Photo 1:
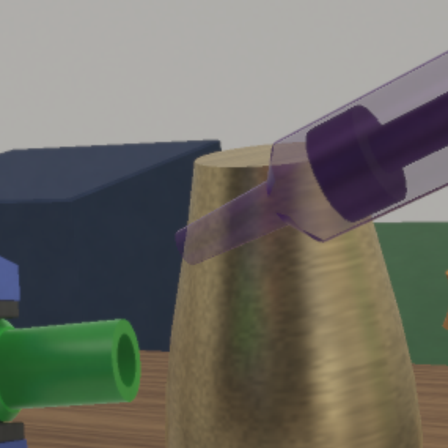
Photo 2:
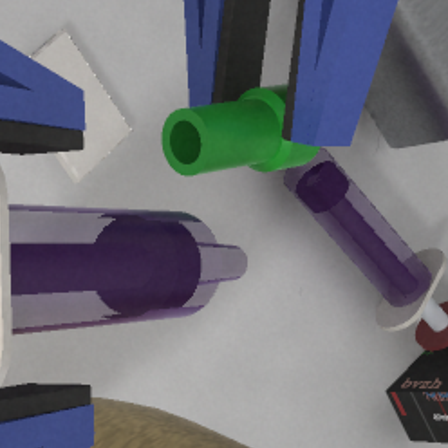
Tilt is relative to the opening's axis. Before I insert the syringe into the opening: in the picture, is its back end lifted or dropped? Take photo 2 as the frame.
Lifted
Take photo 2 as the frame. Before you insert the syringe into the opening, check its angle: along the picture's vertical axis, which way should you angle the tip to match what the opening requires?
Up
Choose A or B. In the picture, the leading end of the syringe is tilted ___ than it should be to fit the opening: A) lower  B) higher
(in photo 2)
A
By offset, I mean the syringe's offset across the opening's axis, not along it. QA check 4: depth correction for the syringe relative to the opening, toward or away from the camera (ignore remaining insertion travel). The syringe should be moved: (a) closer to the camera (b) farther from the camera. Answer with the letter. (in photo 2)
b
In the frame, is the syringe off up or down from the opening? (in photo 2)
down
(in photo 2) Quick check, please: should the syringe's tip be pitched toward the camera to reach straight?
Yes
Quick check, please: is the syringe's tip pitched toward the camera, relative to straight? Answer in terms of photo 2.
No
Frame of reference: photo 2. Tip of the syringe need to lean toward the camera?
Yes
